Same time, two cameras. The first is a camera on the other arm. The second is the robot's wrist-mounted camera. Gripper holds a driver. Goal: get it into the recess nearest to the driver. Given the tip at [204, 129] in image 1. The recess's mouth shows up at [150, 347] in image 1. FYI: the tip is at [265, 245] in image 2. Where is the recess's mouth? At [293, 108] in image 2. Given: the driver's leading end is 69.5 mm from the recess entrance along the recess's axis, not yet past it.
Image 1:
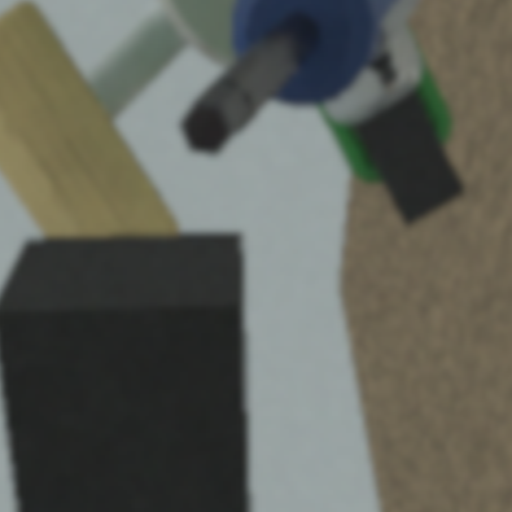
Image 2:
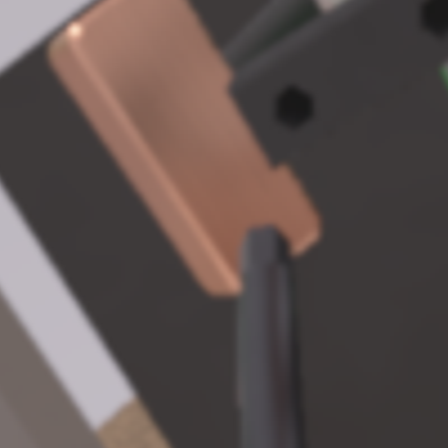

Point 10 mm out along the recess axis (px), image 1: [158, 301]
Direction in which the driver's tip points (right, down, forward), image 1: [-0.24, 0.54, -0.81]
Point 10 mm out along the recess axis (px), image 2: [289, 122]
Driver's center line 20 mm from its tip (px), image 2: [268, 332]
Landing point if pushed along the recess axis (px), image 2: [298, 118]
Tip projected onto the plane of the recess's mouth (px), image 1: [174, 344]
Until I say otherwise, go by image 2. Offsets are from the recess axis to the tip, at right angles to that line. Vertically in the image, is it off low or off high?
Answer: Low
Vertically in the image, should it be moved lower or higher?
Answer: Higher
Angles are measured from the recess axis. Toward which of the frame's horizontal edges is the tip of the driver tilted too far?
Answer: Toward the top edge
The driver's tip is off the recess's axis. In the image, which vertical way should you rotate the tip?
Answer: Down
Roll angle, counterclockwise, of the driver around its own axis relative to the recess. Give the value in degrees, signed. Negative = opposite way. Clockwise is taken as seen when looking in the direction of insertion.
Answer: -21
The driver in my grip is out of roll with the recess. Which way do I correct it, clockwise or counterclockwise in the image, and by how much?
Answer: Counterclockwise, by 21°.
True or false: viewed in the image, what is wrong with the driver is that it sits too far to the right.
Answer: True
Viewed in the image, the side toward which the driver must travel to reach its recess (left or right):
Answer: Left
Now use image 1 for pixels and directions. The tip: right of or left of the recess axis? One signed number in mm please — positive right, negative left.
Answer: 2
